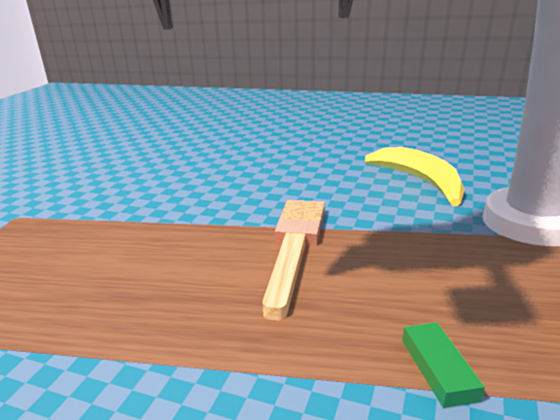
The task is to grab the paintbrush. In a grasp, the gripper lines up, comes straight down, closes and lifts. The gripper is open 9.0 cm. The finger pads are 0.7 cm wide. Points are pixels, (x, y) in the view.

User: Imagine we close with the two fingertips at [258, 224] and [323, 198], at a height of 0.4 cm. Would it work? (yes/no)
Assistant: no
